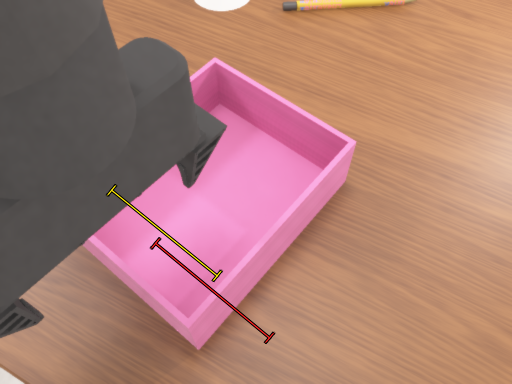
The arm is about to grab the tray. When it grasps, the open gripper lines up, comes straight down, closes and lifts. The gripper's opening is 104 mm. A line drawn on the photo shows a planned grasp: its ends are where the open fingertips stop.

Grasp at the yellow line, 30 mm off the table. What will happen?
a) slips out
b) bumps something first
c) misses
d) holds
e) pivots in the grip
b
